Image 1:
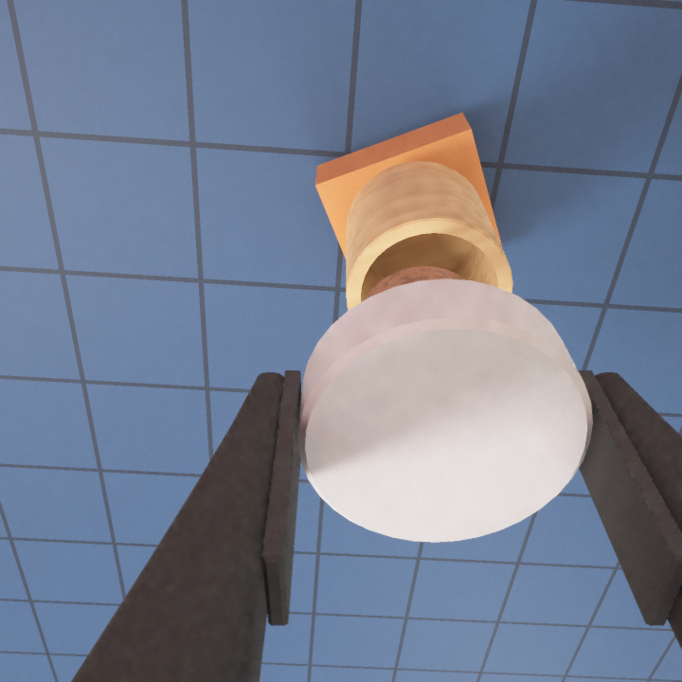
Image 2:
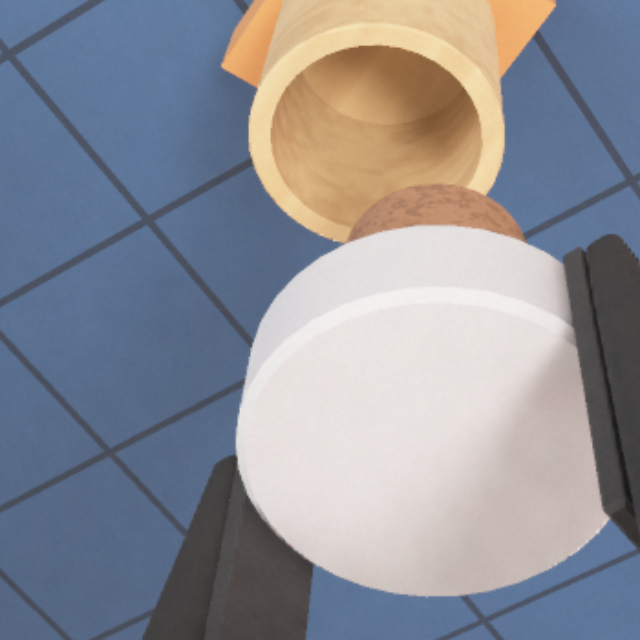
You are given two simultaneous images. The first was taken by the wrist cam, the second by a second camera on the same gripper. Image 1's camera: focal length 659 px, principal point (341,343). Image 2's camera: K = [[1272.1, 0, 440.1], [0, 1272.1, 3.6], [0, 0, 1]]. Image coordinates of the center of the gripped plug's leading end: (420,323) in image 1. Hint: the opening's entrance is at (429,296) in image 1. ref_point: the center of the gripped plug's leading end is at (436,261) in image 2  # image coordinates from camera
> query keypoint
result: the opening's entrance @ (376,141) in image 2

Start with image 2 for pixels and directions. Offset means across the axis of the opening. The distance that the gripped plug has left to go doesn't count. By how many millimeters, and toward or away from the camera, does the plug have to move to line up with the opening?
3.2 mm toward the camera.

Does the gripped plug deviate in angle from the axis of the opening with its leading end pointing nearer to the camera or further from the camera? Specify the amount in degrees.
1° nearer
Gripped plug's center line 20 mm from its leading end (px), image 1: (434,392)
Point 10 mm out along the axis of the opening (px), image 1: (434,321)
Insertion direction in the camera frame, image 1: [0.01, -0.56, 0.83]
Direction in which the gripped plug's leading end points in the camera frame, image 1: [0.00, -0.54, 0.84]
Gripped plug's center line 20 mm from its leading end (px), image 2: (436,374)
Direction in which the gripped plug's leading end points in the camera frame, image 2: [-0.01, -0.41, 0.91]
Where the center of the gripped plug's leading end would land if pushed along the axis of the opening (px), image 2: (436,164)
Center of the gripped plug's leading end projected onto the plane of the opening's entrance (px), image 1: (410,263)

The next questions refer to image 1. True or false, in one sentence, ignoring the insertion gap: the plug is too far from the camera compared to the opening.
False, it is not too far from the camera.

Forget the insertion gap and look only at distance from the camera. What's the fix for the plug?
Move it away from the camera.
